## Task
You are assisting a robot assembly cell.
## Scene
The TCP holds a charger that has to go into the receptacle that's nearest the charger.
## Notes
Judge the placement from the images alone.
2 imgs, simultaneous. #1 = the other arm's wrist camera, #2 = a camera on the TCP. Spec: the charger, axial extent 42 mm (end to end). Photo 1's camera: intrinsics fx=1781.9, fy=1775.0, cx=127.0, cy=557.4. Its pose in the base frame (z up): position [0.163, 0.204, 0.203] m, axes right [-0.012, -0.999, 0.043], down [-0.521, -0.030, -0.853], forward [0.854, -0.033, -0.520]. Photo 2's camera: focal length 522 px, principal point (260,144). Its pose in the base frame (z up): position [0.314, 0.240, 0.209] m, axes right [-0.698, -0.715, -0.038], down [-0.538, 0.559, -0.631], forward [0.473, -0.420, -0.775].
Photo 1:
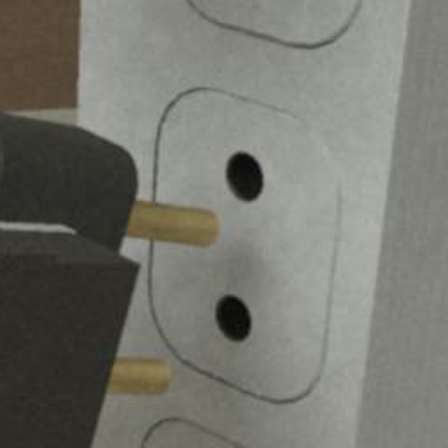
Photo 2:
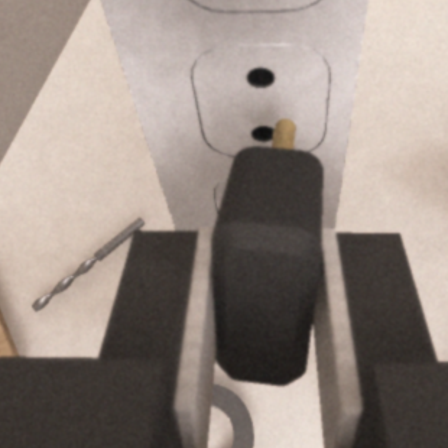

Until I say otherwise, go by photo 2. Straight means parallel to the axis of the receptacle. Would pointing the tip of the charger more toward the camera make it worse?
No
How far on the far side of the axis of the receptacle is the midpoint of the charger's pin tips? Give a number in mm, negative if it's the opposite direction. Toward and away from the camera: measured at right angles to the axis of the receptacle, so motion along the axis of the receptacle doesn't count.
2
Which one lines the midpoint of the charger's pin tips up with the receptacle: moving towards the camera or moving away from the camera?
towards
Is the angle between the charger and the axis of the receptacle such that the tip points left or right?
right
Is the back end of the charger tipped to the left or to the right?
left
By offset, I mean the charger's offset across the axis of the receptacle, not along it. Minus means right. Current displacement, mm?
-5 mm
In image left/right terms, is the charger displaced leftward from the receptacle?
No
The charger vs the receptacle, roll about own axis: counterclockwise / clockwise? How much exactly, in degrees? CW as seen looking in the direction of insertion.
clockwise, 2°
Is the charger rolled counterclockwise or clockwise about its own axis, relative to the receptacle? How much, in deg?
clockwise, 2°
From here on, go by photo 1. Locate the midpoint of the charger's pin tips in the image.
(184,304)
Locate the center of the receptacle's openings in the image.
(238,249)
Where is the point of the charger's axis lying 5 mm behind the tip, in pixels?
(155,301)
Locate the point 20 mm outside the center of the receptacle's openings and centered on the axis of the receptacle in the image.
(127,288)
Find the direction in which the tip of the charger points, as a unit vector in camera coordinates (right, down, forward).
[0.72, -0.04, 0.70]
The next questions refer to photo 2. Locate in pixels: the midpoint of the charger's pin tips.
(283,163)
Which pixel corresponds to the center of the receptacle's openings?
(262,107)
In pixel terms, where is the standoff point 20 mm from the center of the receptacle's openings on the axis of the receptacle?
(261,177)
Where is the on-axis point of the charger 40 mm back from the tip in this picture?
(262,313)
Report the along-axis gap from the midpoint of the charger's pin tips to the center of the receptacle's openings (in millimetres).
15 mm
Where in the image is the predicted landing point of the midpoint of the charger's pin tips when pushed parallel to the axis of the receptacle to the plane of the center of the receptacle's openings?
(282,112)
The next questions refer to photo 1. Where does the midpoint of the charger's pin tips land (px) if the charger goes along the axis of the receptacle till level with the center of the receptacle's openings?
(266,273)
